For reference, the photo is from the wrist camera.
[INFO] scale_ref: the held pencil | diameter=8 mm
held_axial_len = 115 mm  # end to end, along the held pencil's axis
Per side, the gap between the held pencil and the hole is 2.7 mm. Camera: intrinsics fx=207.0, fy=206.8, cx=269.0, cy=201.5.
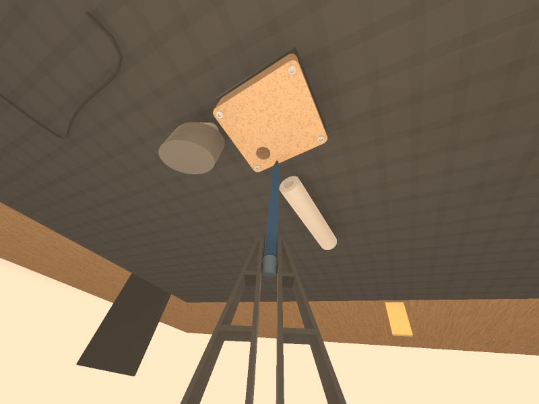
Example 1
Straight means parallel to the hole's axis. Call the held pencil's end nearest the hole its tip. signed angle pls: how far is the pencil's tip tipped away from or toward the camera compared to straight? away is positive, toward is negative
-2°
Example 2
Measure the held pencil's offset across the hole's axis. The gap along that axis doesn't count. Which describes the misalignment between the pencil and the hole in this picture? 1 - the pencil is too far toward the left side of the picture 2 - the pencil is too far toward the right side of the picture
2
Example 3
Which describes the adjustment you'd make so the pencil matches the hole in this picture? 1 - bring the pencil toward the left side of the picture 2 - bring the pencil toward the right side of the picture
1
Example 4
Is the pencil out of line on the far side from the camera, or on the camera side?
On the far side from the camera, 5.2 mm.
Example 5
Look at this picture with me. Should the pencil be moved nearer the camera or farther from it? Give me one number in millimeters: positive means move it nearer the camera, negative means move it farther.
+5.2 mm
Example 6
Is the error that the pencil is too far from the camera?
Yes
